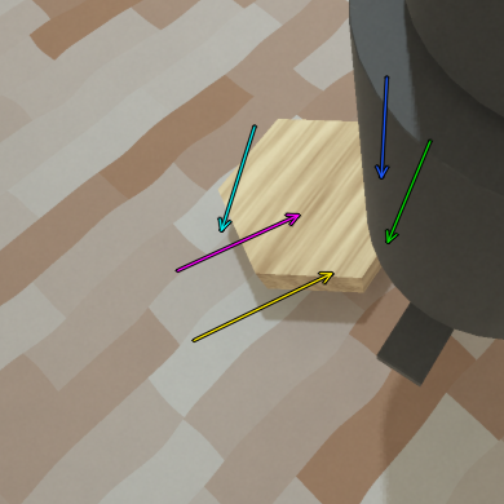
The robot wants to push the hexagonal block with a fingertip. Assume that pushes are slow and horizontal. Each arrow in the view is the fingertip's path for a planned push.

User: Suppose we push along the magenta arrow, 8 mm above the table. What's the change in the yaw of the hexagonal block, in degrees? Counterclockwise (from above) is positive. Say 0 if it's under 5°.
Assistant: 0
